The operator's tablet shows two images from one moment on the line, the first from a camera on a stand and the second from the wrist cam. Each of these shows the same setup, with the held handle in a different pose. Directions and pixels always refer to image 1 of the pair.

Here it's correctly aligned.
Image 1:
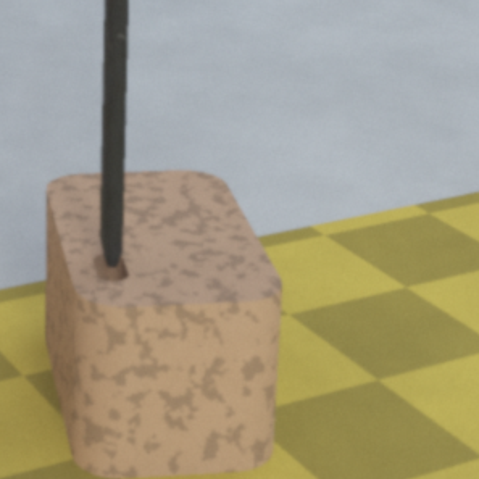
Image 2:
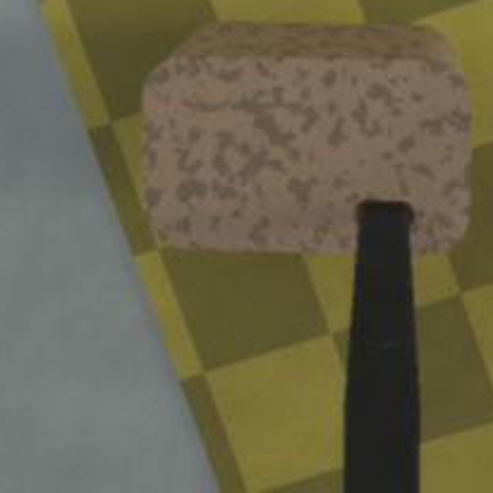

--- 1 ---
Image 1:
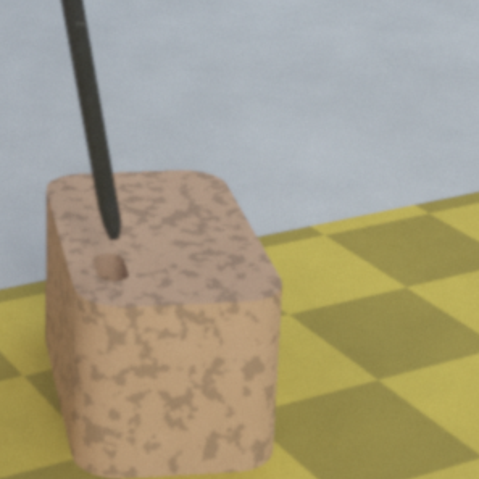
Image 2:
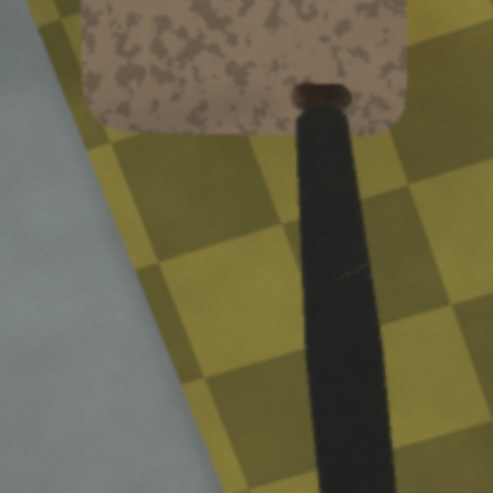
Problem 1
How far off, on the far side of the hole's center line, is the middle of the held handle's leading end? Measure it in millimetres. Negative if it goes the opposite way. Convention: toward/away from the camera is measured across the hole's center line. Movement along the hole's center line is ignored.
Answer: -1
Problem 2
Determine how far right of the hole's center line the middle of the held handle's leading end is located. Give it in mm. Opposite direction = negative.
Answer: 0
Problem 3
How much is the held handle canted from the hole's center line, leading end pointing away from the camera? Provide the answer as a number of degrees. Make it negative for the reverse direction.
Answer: 9
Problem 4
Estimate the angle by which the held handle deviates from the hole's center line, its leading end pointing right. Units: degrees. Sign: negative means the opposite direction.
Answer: 10
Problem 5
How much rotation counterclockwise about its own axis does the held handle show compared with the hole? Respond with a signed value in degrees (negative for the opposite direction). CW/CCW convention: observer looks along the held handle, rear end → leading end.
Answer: 0
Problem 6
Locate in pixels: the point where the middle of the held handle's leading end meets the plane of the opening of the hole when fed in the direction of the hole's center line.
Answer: [111, 268]
